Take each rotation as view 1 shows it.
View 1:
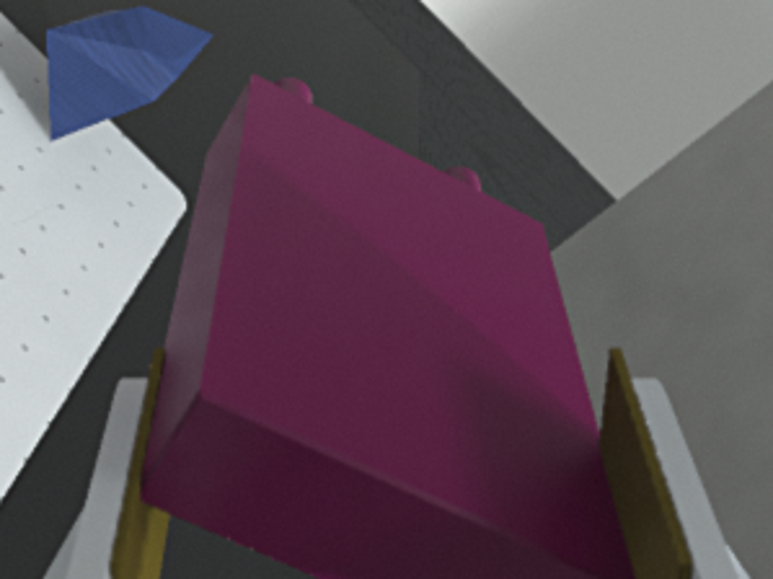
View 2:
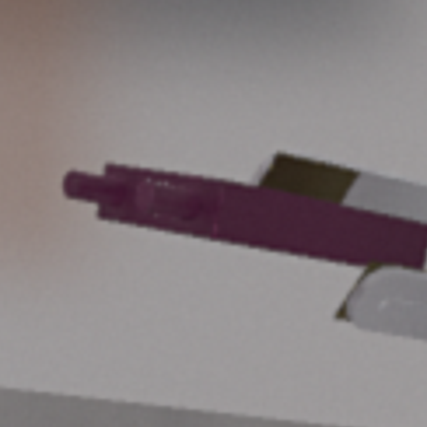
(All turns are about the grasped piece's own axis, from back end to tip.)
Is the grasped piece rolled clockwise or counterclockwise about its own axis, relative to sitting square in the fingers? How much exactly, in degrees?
clockwise, 29 deg

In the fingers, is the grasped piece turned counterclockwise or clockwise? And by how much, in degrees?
clockwise, 29 deg
